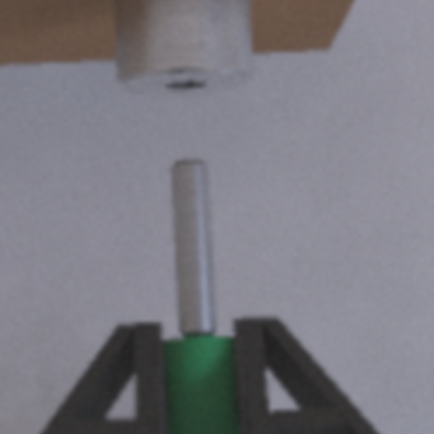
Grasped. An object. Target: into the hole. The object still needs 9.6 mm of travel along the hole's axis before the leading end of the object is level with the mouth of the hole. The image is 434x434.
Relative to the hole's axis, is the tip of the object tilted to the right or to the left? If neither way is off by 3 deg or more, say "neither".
neither
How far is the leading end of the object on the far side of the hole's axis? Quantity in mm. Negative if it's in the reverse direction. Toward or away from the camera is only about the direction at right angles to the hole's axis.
-8.7
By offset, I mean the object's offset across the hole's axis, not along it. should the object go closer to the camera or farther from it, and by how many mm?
farther from the camera, 8.7 mm
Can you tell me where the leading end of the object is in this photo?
x=189, y=161
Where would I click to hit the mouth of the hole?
x=185, y=84
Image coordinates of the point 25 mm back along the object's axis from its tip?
x=202, y=407
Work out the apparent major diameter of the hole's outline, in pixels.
42 px
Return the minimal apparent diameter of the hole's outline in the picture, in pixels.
8 px
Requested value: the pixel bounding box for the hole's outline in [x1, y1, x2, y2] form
[165, 80, 206, 88]
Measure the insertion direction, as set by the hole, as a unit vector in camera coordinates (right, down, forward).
[-0.05, -0.99, 0.13]
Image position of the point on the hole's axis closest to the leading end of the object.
x=190, y=171
